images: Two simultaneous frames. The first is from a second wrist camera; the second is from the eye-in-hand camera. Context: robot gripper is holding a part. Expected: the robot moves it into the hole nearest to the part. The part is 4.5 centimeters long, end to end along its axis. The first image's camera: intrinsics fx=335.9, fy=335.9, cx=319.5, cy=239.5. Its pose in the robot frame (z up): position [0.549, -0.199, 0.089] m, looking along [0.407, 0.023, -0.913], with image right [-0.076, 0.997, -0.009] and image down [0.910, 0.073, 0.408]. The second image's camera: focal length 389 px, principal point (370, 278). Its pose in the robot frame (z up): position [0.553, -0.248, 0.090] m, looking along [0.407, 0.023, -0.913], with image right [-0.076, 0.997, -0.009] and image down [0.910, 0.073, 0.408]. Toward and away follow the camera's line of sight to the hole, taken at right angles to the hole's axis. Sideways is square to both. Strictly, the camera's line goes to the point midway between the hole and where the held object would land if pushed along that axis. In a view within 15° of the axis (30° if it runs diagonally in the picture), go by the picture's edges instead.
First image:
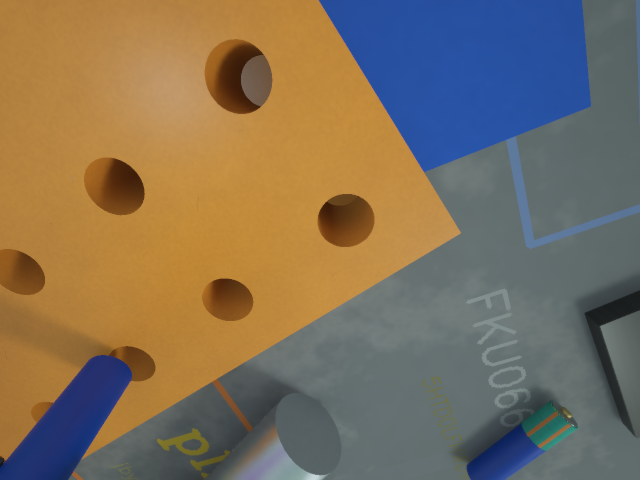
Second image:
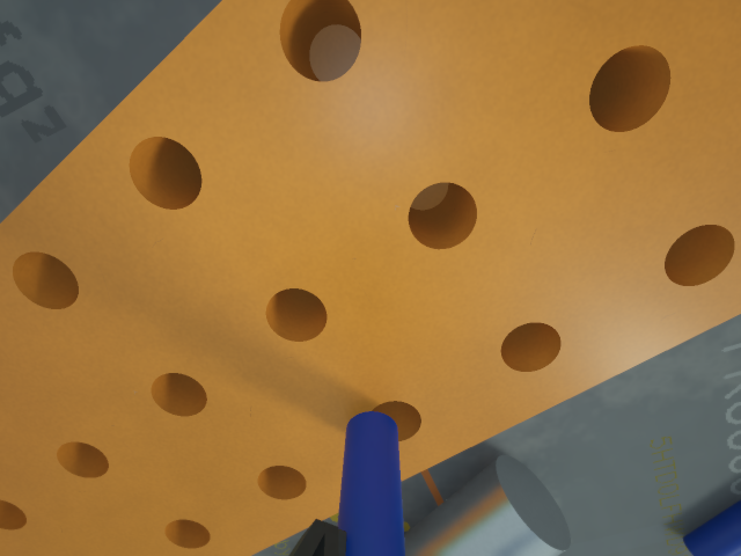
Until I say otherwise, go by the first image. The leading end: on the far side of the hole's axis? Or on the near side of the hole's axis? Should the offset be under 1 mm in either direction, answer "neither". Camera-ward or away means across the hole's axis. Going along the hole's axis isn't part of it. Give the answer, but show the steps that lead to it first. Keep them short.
The first image: leading end at (110, 370), hole at (132, 364)
The second image: leading end at (372, 429), hole at (394, 421)
Let g be the gap along the axis, d the offset away from the first image's camera, and s the offset to the right in the first image
s ≈ -3.2 mm
In the first image it looks 3.1 mm out along the axis: 0.78 g + 0.63 d + 0.01 s = 3.1
In the second image it looks -4.7 mm across the axis (right is positive): -0.68 d + 0.74 s = -4.7
Solving: g = 1.2 mm, d = 3.4 mm
So: far side

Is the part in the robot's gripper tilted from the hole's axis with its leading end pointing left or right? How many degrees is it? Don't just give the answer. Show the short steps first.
Leading end at (110, 370)
20 mm back along its center line: (47, 457)
If it were straight, that would be at (46, 454)
The difference has a component of 2.4 px right
At about 5.86 px/mm, that's 2.4 / 5.86 = 0.4 mm
Its rear end leans asin(0.4 / 20) = 1° that way, so its leading end points left
So: 1 degree left

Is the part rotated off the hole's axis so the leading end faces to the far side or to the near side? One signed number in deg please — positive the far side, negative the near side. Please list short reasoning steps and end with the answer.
If it were straight, the part would be seen about 53° from end-on
It's seen about 55° from end-on
Its rear end leans 55 - 53 = 2° to the far side, so its leading end points to the near side
So: -2

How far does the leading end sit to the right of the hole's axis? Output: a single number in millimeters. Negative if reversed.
-3.2
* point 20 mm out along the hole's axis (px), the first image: (75, 445)
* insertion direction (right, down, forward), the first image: [0.01, -0.41, 0.91]
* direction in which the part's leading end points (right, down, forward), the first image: [0.02, -0.45, 0.90]
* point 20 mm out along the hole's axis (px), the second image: (400, 515)
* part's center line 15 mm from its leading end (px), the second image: (370, 499)
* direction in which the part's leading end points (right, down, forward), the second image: [0.02, -0.45, 0.90]
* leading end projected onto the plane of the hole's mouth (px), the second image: (372, 424)
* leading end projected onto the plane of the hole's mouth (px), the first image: (113, 366)

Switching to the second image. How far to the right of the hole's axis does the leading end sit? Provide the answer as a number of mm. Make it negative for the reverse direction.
-4.7
